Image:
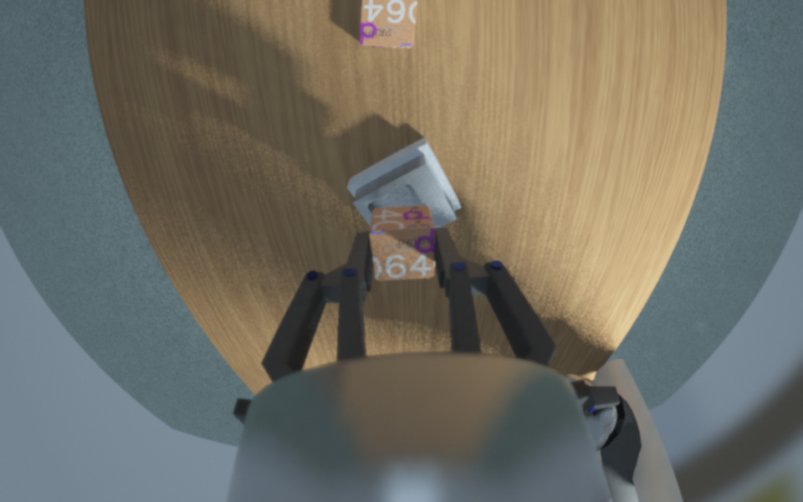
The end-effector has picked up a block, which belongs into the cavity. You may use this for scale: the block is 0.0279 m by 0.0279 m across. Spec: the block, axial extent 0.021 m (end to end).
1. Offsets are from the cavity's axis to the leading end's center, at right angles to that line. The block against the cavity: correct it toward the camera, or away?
away

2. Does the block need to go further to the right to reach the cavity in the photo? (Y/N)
N

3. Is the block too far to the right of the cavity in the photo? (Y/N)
Y

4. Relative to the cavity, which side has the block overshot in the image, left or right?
Right

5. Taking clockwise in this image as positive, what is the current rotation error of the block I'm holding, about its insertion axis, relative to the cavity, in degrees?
+27°

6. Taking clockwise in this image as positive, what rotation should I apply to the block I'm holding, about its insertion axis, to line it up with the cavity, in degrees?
-27°

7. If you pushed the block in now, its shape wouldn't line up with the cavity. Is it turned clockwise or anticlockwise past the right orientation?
It's turned clockwise past it.
